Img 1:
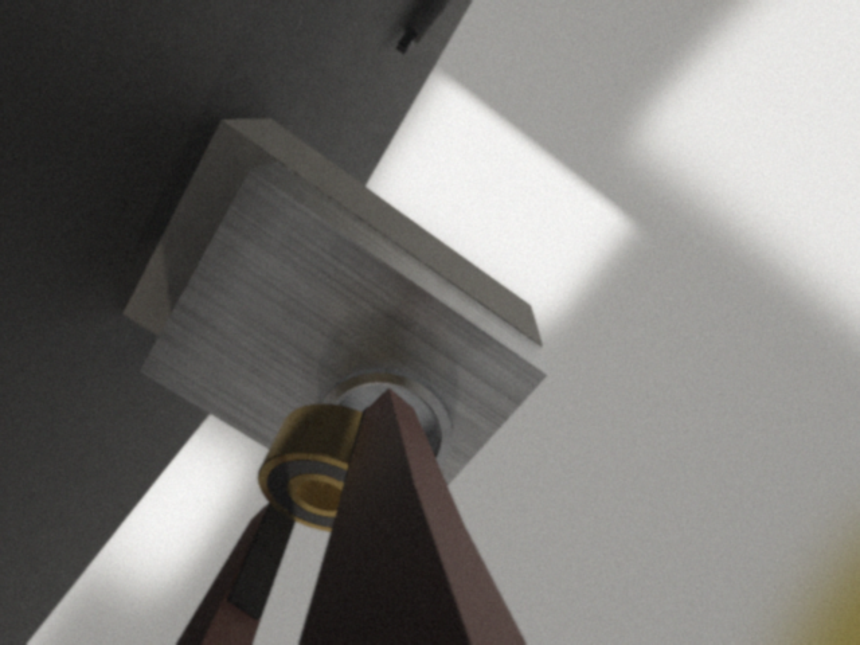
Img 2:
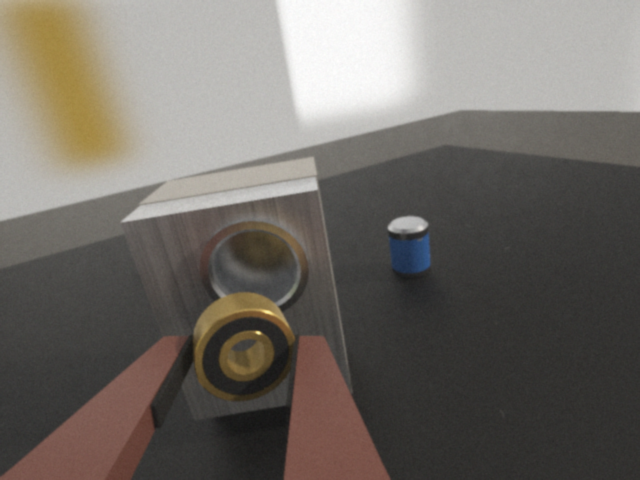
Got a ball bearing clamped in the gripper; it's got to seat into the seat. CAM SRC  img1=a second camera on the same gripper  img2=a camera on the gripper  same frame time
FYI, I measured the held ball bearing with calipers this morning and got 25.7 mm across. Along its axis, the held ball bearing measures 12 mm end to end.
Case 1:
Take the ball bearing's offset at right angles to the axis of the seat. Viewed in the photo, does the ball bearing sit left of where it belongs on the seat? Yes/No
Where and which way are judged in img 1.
Yes
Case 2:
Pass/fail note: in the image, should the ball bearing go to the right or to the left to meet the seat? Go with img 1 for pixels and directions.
To the right
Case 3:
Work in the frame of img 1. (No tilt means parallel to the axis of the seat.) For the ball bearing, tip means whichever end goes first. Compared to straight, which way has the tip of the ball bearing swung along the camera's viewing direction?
Toward the camera
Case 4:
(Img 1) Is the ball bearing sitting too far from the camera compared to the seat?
No
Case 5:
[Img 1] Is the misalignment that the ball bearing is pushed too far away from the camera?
No
